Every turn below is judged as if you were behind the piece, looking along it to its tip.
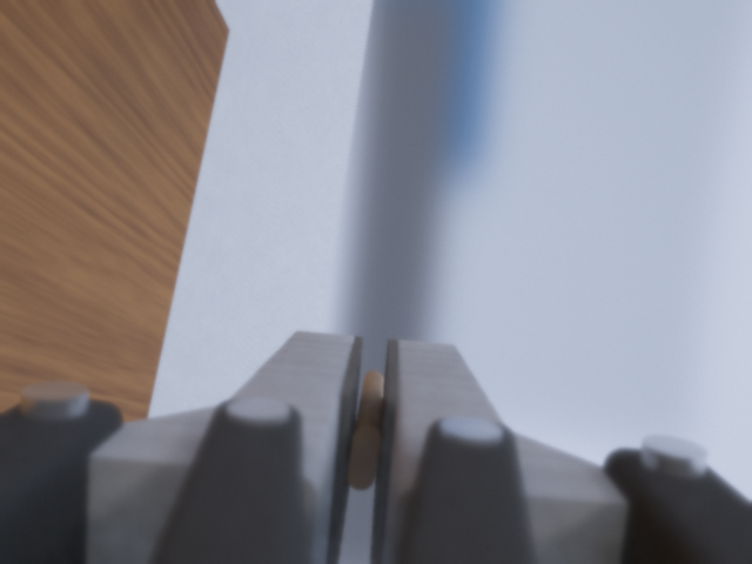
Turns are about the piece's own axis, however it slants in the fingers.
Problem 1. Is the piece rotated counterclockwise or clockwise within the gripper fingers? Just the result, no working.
clockwise
